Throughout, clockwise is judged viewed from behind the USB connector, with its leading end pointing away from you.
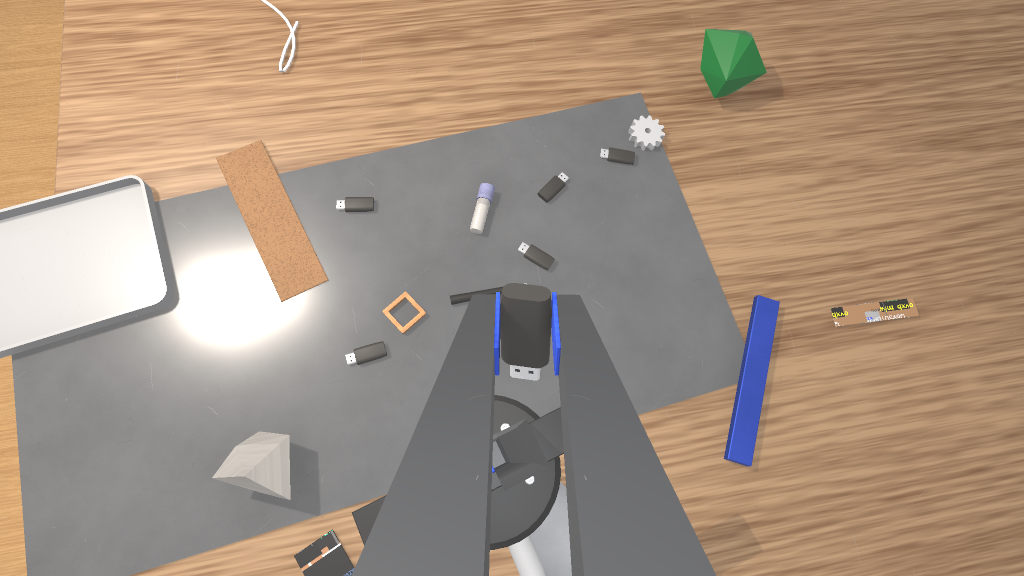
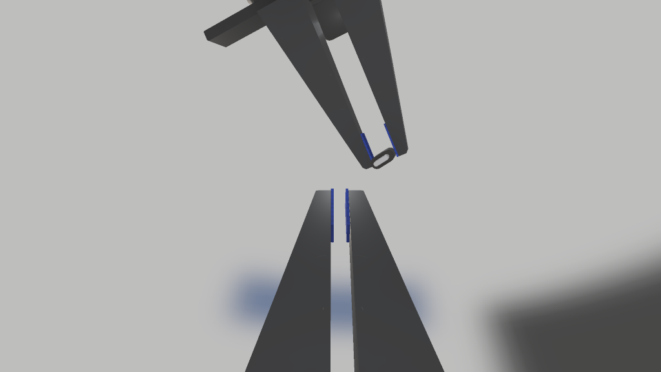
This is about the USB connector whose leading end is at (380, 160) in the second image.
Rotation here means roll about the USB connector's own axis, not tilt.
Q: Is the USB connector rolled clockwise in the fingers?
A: Yes

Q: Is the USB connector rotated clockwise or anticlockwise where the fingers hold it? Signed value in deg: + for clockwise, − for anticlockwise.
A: 10
